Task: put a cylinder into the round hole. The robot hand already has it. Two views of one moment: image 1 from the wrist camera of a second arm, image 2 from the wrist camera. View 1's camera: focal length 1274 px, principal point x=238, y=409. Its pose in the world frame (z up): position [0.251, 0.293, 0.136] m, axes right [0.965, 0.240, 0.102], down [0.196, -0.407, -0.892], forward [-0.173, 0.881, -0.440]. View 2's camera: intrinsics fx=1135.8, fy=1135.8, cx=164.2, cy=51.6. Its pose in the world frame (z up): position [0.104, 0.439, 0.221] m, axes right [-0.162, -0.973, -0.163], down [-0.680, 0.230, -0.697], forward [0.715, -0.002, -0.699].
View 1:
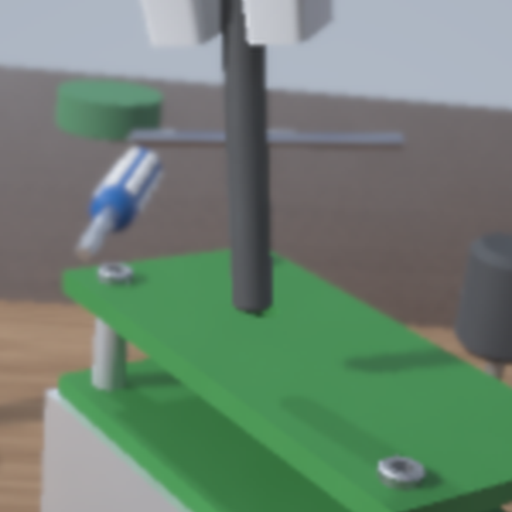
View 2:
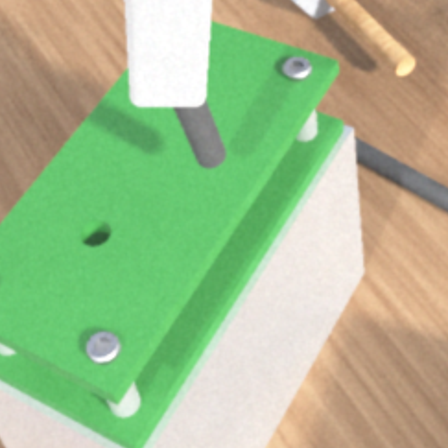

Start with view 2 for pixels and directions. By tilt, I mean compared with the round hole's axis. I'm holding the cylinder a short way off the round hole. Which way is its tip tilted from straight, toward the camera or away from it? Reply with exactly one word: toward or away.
away
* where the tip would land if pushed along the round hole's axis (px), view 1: x=245, y=372

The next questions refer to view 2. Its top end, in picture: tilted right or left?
left
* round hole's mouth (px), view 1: x=260, y=310

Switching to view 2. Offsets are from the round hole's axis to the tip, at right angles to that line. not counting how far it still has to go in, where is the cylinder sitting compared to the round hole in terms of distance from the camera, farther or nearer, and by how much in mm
farther, 1.8 mm

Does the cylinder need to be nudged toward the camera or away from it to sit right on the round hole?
Toward it
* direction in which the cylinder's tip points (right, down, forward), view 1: [0.04, 0.95, 0.31]
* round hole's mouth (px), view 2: x=95, y=233
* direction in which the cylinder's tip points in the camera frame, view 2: [0.23, 0.55, 0.81]
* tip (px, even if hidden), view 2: x=211, y=156
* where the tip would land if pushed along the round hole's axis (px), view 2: x=218, y=189
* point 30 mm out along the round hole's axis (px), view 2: x=53, y=114
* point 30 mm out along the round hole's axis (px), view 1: x=286, y=96
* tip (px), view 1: x=253, y=308
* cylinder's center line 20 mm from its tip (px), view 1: x=247, y=142

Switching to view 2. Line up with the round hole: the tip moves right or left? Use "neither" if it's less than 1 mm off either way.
left

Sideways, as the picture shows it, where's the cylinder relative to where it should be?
Too far right
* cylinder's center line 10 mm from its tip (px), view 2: x=199, y=126
